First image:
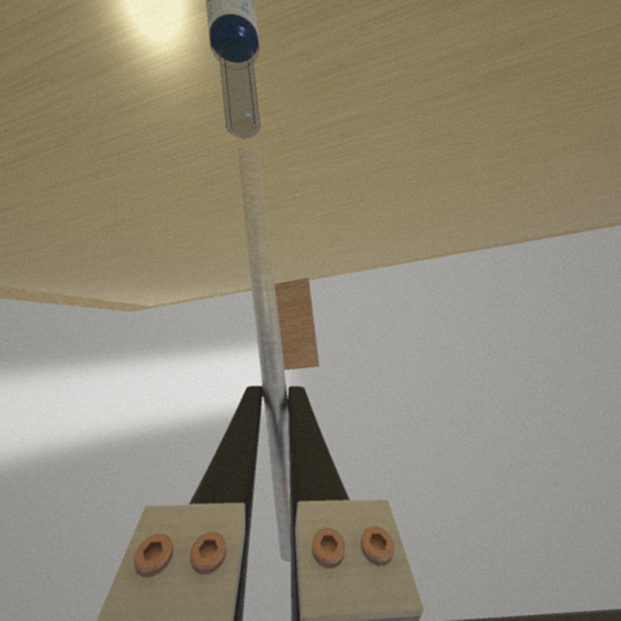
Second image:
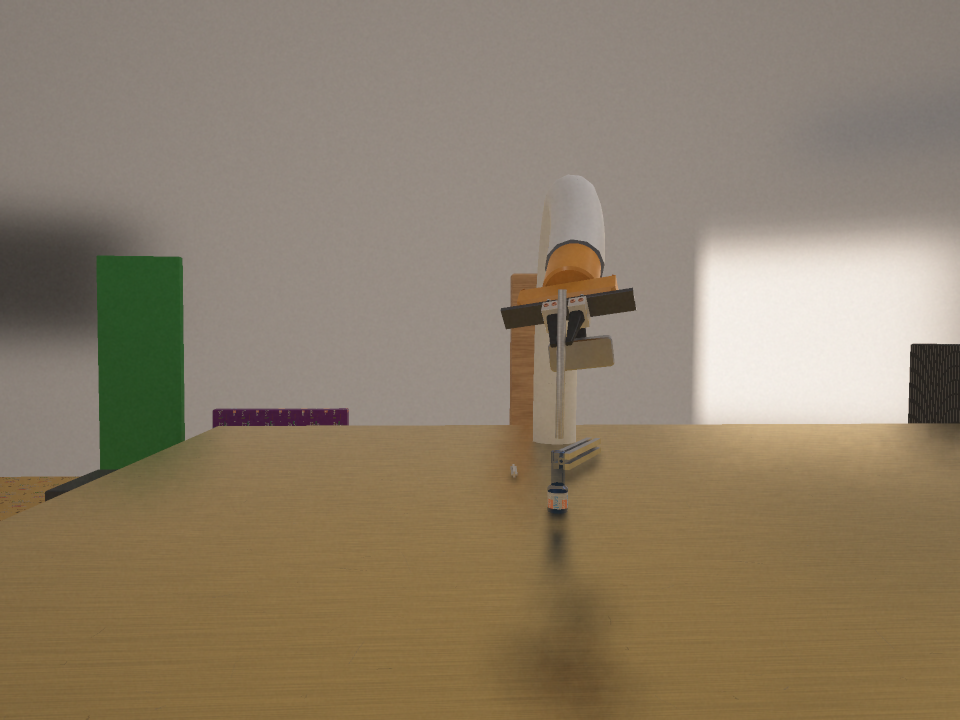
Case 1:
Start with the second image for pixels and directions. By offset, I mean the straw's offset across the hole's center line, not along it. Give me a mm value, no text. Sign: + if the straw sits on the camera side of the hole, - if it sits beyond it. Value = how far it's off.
-1.9
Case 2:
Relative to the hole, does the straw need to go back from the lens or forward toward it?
Forward toward the lens, 1.9 mm.
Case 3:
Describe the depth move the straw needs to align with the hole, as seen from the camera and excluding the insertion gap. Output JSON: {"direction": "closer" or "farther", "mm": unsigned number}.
{"direction": "closer", "mm": 1.9}
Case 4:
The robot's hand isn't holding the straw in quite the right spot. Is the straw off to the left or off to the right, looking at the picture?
It's off to the right.
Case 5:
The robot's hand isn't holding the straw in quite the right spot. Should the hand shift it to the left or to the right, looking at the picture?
It should shift it to the left.
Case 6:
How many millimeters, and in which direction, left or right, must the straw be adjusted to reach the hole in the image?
1.1 mm, left
